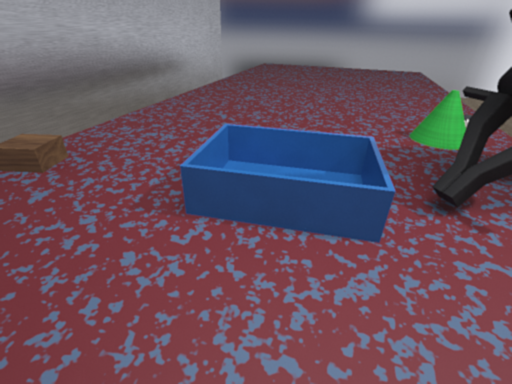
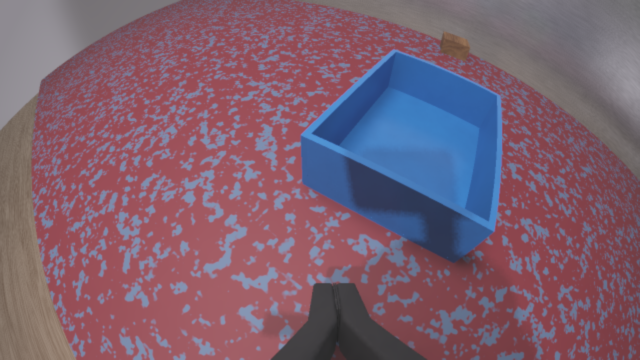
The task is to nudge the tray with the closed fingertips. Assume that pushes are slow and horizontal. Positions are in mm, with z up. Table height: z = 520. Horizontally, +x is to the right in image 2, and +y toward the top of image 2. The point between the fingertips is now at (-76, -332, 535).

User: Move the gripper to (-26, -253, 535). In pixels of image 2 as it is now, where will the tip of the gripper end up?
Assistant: (406, 168)

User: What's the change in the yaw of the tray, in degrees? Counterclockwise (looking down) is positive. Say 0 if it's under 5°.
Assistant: 0
